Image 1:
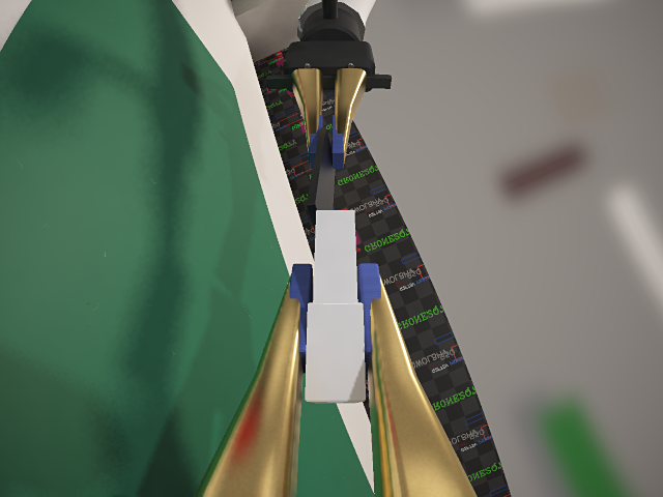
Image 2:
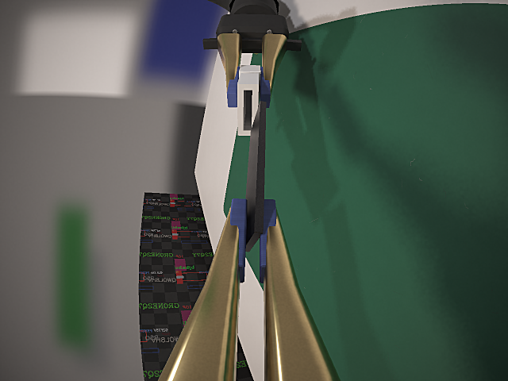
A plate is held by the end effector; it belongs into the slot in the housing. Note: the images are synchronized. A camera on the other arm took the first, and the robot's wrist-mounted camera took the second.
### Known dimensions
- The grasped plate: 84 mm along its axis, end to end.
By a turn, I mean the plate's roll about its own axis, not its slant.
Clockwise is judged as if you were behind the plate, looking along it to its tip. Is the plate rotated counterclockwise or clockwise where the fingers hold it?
clockwise
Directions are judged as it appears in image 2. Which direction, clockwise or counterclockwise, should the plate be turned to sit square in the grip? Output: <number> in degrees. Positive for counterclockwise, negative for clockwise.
12
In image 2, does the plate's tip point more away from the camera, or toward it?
away
